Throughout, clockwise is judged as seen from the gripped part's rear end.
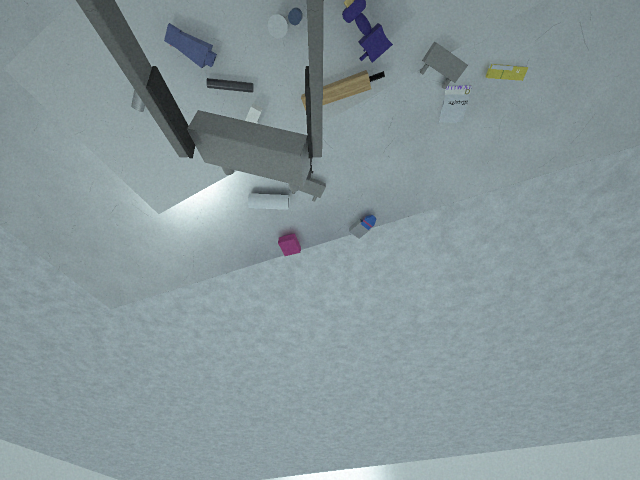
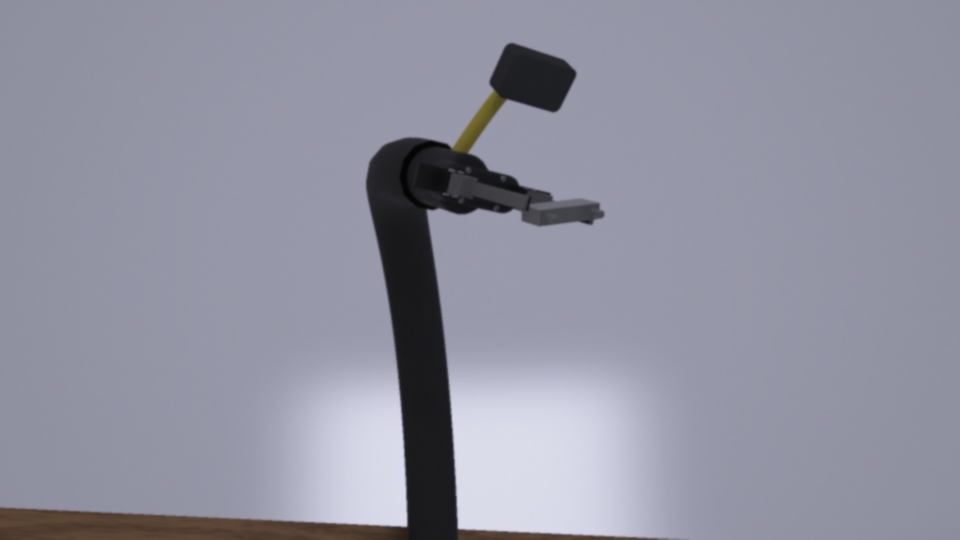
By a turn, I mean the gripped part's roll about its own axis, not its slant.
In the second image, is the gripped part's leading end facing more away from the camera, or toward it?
Toward
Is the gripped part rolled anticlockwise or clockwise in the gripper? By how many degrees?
Clockwise, 16°
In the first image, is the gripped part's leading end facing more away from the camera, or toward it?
Away
